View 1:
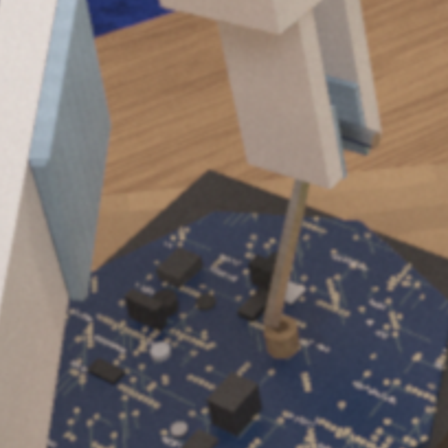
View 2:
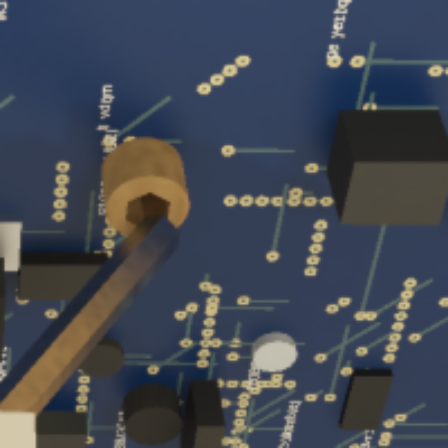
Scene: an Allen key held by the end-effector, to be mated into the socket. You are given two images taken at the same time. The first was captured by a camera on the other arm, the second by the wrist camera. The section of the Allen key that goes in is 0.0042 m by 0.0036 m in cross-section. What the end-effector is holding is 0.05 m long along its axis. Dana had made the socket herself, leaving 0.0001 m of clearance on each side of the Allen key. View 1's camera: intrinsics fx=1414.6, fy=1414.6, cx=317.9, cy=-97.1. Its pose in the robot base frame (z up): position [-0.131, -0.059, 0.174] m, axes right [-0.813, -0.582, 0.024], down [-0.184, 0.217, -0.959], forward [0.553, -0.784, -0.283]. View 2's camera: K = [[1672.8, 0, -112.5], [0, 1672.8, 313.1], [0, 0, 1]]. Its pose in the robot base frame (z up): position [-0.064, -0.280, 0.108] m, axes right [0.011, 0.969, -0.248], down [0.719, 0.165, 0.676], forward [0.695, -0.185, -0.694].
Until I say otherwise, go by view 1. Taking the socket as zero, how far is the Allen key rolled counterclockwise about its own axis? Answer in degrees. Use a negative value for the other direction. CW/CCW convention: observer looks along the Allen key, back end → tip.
0
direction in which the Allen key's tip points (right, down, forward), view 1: [-0.22, 0.98, -0.02]

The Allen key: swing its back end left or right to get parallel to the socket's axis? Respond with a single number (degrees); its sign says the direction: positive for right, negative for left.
-22

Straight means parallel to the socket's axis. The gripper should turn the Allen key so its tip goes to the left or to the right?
So the tip goes to the right.
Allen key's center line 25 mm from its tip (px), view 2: [20, 396]
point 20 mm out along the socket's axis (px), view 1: [269, 259]

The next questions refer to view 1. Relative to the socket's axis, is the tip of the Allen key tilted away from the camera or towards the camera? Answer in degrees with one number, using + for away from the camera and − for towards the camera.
-26

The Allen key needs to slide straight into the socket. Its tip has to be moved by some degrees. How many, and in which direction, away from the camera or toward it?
26 degrees, away from the camera.
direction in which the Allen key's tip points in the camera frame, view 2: [0.57, -0.59, 0.57]
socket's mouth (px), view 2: [147, 211]
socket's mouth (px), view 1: [280, 326]
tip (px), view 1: [270, 325]
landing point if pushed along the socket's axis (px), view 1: [271, 328]
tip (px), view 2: [162, 230]
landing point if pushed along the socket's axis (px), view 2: [161, 223]

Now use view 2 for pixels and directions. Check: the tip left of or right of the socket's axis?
right
